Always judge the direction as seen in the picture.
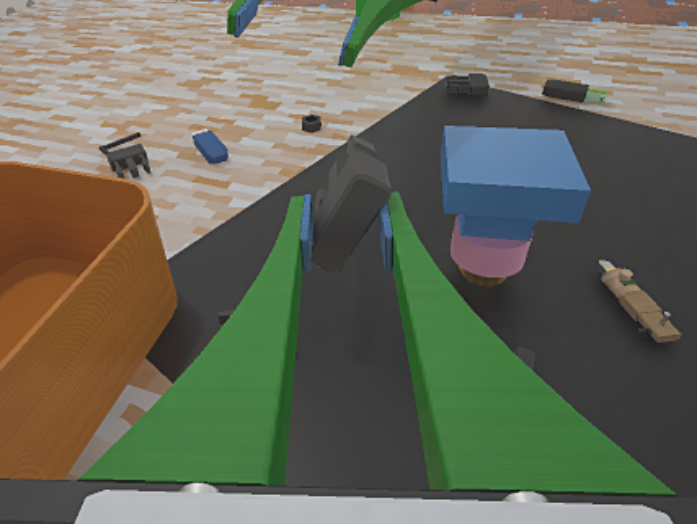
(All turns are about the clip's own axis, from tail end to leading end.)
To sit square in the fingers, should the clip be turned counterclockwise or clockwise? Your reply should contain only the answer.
Counterclockwise
